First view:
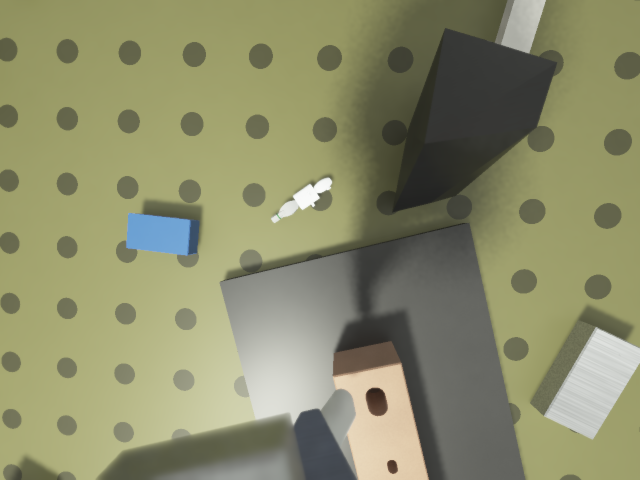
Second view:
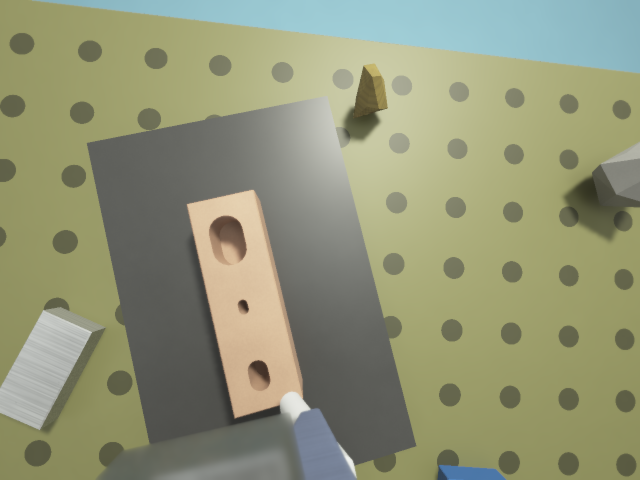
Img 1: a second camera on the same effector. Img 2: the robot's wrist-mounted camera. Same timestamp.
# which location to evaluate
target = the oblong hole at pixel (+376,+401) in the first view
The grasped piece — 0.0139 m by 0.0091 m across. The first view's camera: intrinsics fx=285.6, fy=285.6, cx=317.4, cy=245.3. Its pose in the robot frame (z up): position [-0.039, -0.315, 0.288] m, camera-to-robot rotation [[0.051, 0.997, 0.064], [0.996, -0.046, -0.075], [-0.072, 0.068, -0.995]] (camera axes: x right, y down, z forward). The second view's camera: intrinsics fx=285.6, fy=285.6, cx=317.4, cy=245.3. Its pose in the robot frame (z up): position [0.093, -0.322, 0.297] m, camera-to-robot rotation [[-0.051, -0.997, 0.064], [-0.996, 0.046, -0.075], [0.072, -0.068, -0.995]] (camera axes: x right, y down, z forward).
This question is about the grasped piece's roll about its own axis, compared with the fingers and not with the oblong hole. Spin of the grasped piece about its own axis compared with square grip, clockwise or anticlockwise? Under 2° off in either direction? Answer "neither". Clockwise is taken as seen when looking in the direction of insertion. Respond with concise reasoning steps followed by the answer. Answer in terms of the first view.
Across its tip, its midline runs from [336, 404] to [353, 404]
Square in the fingers, that would run from [336, 404] to [353, 404]
So it's rolled about 0°
So: neither
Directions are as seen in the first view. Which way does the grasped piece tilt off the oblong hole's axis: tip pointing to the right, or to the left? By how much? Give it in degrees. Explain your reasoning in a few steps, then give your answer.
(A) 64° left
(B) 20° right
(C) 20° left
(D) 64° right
Tip at [344, 404]
10 mm back along its center line: [336, 418]
If it were straight, that would be at [345, 420]
The difference has a component of 9.0 px to the left
At about 2.62 px/mm, that's 9.0 / 2.62 = 3.4 mm
Its back end leans asin(3.4 / 10) = 20° that way, so its tip points to the right
So: B
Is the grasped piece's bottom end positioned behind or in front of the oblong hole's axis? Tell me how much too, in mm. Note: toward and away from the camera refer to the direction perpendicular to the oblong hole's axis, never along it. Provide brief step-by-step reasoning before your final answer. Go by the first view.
The first view: tip at [344, 404], oblong hole at [376, 401]
The second view: tip at [291, 407], oblong hole at [259, 375]
Let g be the gap along the axis, d the offset away from the first view's camera, and s the offset to the right in the first view
s ≈ -14.0 mm
In the first view it looks -0.9 mm out along the axis: 0.54 g + 0.84 d + 0.07 s = -0.9
In the second view it looks 7.8 mm out along the axis: 0.36 g - 0.83 d + 0.42 s = 7.8
Solving: g = 15.4 mm, d = -9.8 mm
So: in front, 9.8 mm
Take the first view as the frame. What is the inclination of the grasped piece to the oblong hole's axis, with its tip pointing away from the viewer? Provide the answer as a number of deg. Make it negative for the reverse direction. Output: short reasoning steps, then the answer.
Tip at [344, 404]
10 mm back along its center line: [336, 418]
If it were straight, that would be at [345, 420]
The difference has a component of 1.9 px toward the viewer
At about 2.53 px/mm, that's 1.9 / 2.53 = 0.8 mm
Its back end leans asin(0.8 / 10) = 5° that way, so its tip points away from the viewer
So: 5
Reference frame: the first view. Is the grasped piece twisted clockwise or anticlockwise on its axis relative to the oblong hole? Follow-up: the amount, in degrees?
clockwise, 1°
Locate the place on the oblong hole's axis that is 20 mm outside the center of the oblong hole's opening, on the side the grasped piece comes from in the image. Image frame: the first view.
[383, 432]
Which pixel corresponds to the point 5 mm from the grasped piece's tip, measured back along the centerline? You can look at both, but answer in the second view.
[295, 413]
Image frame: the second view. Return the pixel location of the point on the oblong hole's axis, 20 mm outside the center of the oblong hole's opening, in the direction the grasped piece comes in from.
[252, 395]
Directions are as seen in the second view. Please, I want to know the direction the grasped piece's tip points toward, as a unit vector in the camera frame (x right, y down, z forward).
[-0.42, 0.03, 0.91]
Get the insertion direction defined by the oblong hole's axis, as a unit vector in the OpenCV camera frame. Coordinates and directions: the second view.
[-0.07, 0.07, 1.00]
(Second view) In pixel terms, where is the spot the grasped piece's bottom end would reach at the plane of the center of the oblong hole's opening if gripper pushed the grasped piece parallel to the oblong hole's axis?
[291, 391]
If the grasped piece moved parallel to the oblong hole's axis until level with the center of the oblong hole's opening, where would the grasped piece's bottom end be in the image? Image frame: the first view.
[344, 384]
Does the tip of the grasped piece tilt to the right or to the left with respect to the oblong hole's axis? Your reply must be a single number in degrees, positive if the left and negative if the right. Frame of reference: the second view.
21
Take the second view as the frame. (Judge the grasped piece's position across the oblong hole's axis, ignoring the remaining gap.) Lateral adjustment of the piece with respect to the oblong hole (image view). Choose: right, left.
Left
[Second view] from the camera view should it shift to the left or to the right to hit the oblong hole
to the left
